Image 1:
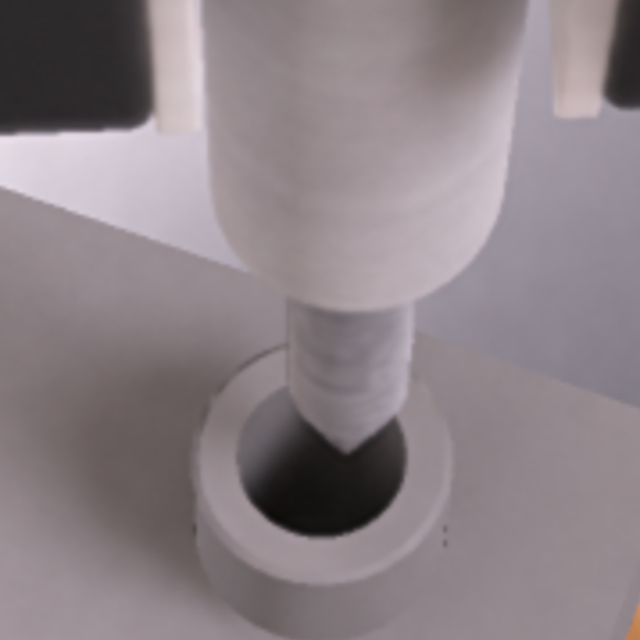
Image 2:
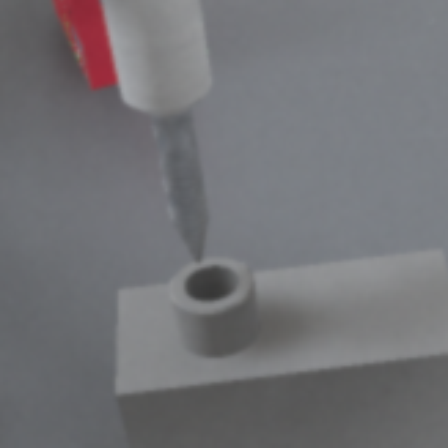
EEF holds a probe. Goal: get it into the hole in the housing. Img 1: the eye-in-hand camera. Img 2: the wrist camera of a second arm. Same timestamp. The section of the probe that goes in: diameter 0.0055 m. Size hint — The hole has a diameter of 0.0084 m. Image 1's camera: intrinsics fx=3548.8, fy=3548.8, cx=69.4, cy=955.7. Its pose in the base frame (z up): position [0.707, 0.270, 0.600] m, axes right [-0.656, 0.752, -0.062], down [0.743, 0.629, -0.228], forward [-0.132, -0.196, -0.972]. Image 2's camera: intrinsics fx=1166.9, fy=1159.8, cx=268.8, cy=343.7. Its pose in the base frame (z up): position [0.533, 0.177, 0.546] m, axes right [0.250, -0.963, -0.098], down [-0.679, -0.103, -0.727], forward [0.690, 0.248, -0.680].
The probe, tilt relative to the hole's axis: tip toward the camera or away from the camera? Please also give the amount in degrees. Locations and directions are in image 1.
0°
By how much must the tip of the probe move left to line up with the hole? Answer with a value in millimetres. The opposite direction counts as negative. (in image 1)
+1
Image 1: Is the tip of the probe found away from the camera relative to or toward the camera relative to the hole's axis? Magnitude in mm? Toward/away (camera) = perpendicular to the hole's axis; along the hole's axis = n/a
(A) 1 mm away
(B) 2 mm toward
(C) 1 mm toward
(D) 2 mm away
C
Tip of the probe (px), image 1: (345, 444)
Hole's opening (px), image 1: (321, 457)
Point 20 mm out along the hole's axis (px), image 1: (324, 291)
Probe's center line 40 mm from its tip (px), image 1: (361, 51)
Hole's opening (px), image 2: (211, 283)
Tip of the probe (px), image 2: (198, 262)
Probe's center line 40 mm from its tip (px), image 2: (153, 14)
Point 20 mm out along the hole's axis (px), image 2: (192, 173)
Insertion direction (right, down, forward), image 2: [0.10, 0.73, 0.68]
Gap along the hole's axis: 4 mm
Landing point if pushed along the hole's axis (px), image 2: (202, 282)
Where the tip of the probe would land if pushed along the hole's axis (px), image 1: (344, 474)
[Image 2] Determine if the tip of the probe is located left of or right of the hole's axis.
Left
